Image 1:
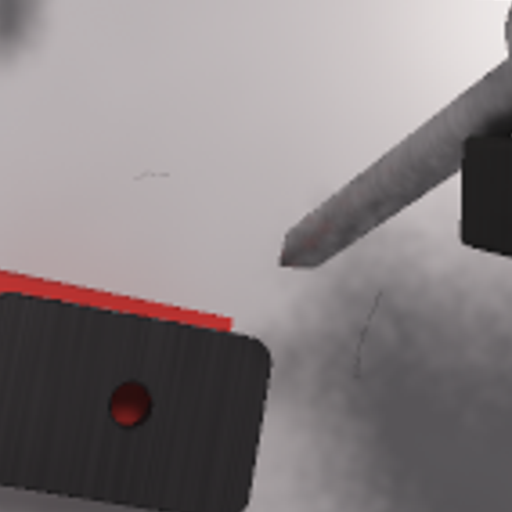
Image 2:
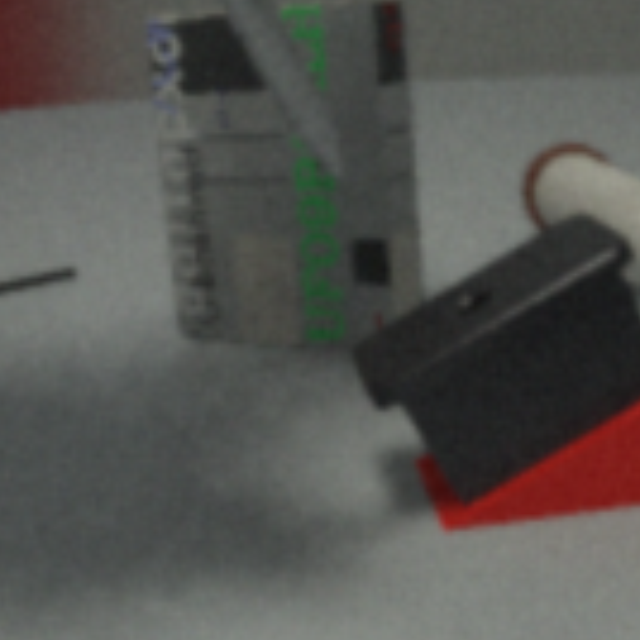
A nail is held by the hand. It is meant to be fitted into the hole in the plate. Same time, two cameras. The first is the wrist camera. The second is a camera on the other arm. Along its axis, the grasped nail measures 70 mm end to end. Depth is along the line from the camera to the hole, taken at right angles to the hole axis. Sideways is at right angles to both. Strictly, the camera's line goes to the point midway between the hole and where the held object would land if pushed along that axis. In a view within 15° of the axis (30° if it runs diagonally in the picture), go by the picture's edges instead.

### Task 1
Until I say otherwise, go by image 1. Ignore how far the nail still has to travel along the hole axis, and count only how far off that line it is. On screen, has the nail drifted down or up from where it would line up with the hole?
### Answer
Up
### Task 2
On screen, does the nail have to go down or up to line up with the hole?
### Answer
Down
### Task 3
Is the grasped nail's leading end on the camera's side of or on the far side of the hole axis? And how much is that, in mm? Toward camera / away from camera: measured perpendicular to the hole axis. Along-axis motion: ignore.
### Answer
Far side, 1.9 mm
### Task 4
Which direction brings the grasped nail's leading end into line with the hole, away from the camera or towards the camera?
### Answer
Towards
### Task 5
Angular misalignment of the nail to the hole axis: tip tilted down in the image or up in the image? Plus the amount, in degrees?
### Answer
Down, 18°
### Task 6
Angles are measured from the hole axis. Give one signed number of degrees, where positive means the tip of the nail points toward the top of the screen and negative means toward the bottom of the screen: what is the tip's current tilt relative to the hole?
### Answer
-18
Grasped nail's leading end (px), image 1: (281, 263)
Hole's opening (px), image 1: (132, 406)
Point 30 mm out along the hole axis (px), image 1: (190, 448)
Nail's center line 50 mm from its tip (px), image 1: (466, 129)
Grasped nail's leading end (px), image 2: (342, 180)
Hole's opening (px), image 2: (471, 303)
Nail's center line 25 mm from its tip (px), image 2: (256, 17)
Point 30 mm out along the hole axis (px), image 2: (374, 136)
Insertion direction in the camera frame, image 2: [0.49, 0.81, 0.32]
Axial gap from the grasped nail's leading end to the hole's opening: 31.1 mm
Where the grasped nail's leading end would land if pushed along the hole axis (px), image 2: (459, 376)
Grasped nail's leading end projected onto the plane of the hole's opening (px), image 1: (209, 249)
